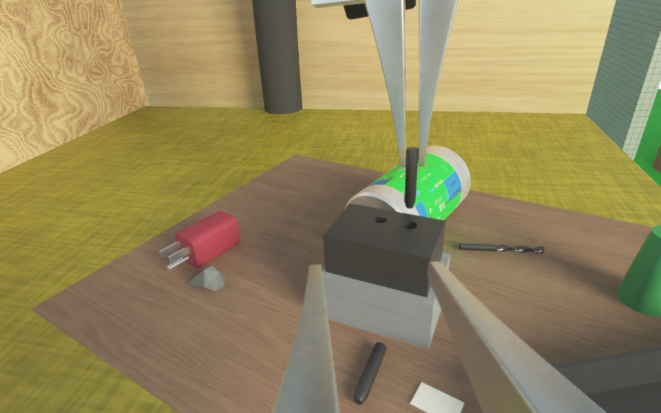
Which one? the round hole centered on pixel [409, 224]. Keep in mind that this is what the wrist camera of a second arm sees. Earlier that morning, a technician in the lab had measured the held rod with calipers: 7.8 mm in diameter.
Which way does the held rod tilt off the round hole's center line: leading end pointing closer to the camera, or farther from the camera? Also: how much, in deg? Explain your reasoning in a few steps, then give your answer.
Leading end at [409, 207]
30 mm back along its center line: [411, 164]
If it were straight, that would be at [411, 166]
The difference has a component of 1.9 px farther from the camera
At about 0.63 px/mm, that's 1.9 / 0.63 = 3.0 mm
Its back end leans asin(3.0 / 30) = 6° that way, so its leading end points closer to the camera
Answer: 6° closer

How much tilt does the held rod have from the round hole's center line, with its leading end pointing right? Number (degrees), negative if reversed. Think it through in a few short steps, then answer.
Leading end at [409, 207]
30 mm back along its center line: [411, 164]
If it were straight, that would be at [411, 166]
The difference has a component of 0.0 px right
At about 1.58 px/mm, that's 0.0 / 1.58 = 0.0 mm
Its back end leans asin(0.0 / 30) = 0° that way
Answer: 0

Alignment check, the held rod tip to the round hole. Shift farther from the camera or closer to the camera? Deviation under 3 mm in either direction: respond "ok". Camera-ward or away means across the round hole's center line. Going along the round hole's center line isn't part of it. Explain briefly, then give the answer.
Leading end at [409, 207], round hole at [409, 224]
Gap along the axis ≈ 2.4 mm
Pushed straight in, it lands at [409, 210]
Its miss has a component of 14.8 px farther from the camera
Scale that way ≈ 0.78 px/mm
Offset = 14.8 / 0.78 = 19.0 mm
Answer: Closer

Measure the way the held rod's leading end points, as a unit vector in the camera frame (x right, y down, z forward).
[0.03, 0.91, 0.40]

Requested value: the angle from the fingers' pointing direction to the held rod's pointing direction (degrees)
7
